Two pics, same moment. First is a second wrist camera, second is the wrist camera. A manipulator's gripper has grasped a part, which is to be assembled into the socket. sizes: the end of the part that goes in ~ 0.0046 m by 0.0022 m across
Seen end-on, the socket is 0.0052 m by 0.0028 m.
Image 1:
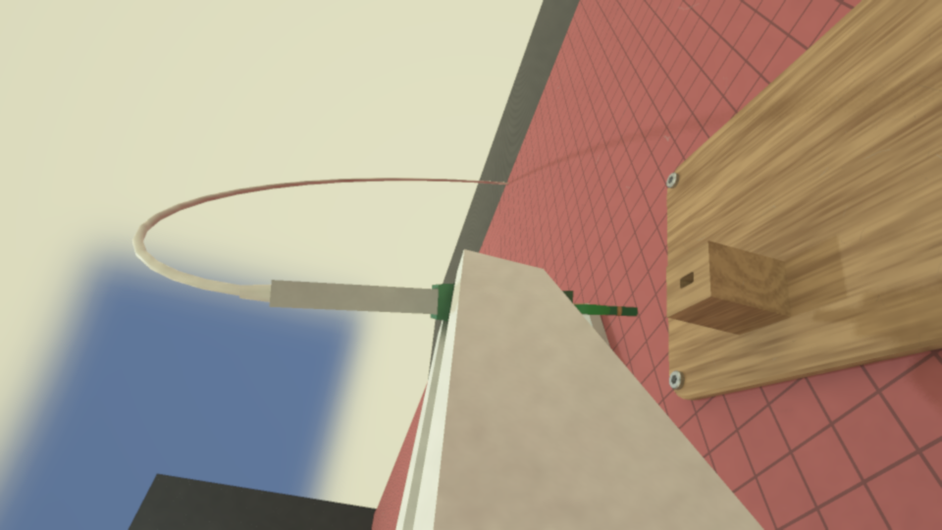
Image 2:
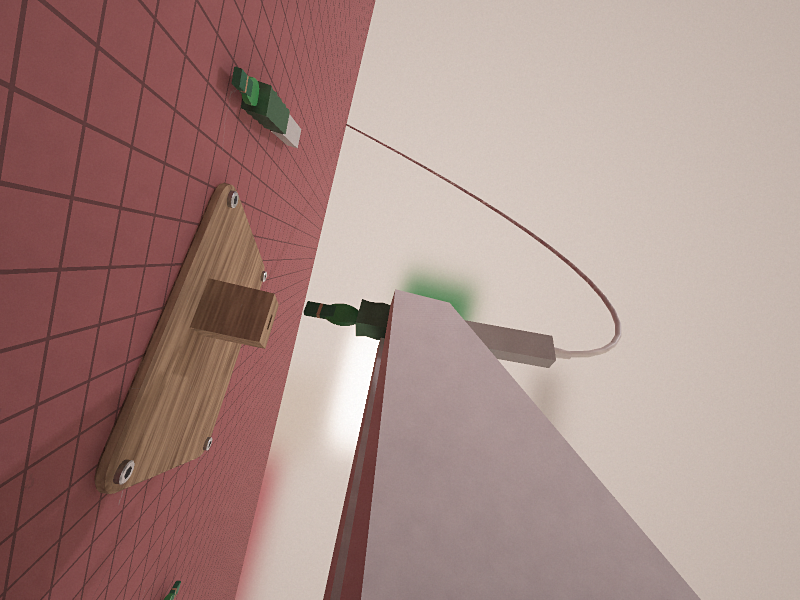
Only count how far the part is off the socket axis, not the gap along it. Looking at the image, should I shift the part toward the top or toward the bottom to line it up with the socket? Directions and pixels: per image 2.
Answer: Shift it toward the bottom of the image.
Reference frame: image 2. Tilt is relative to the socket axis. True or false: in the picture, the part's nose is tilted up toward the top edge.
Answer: False
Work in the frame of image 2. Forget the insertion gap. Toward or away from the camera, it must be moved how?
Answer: Away from the camera
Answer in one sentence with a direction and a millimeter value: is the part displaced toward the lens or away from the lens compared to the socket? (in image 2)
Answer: It is displaced 7 mm toward the lens.
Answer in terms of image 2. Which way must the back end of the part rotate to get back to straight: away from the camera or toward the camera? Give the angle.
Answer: Away from the camera, 10°
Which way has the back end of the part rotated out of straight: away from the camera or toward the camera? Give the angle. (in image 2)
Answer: Toward the camera, 10°
